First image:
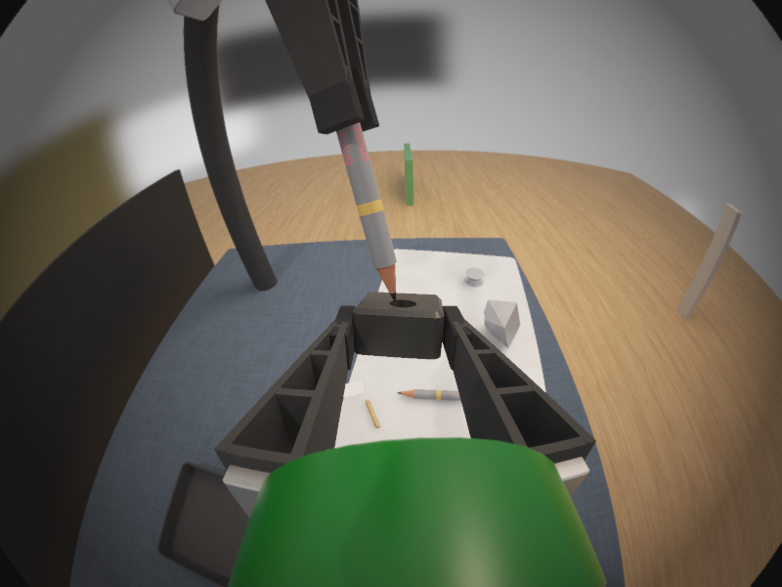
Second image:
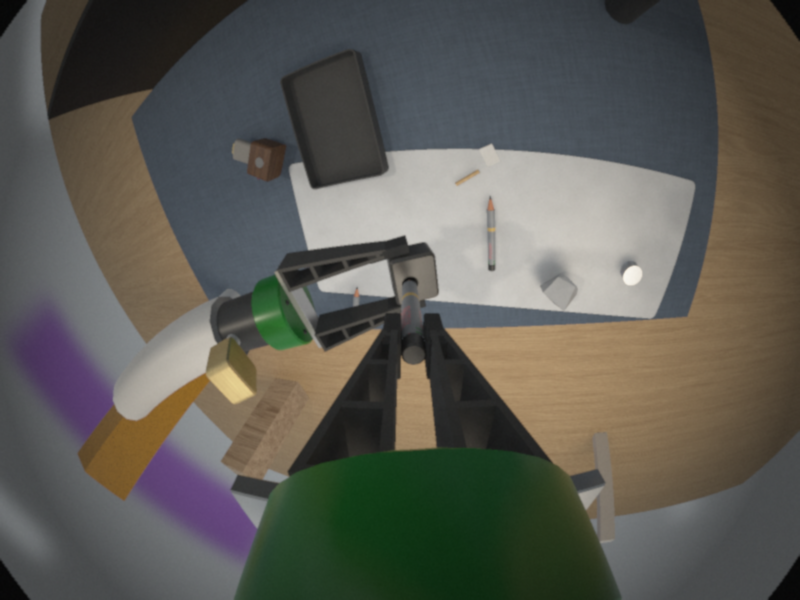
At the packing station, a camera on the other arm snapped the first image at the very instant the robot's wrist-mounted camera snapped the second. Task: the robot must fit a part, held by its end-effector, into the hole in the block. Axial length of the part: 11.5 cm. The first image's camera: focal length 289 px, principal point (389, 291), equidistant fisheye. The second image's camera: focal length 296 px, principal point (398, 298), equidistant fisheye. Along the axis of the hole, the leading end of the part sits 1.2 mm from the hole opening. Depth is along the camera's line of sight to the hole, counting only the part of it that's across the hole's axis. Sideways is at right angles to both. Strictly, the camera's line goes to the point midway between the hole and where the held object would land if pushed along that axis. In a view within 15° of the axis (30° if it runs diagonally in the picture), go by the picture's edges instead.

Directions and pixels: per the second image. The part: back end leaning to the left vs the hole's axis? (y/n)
yes
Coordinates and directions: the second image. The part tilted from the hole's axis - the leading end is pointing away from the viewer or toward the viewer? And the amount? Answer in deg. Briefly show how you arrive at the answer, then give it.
If it were straight, the part would be seen about 32° from end-on
It's seen about 17° from end-on
Its back end leans 32 - 17 = 15° toward the viewer, so its leading end points away from the viewer
=> 15 deg away
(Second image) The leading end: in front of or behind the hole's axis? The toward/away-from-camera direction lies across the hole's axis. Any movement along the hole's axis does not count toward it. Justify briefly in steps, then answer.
The second image: leading end at (409, 280), hole at (410, 283)
The first image: leading end at (395, 301), hole at (402, 303)
Let g be the gap along the axis, d the offset away from the second image's camera, and s the offset to the right in the second image
s ≈ 0.3 mm
In the second image it looks -2.7 mm out along the axis: 0.53 g + 0.85 d = -2.7
In the first image it looks 1.1 mm out along the axis: 0.96 g + 0.03 d + 0.27 s = 1.1
Solving: g = 1.2 mm, d = -3.9 mm
=> in front
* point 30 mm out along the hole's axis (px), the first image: (404, 243)
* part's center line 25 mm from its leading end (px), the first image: (382, 254)
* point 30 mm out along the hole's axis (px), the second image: (418, 304)
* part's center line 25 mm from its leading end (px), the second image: (409, 290)
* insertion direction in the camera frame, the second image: [-0.17, -0.53, 0.83]
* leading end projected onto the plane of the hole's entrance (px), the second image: (408, 279)
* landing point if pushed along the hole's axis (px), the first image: (395, 303)
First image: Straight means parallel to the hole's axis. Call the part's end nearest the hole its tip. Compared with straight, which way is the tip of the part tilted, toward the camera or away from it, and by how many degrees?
Away from the camera, 7°
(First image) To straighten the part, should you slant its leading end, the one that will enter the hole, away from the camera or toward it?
toward
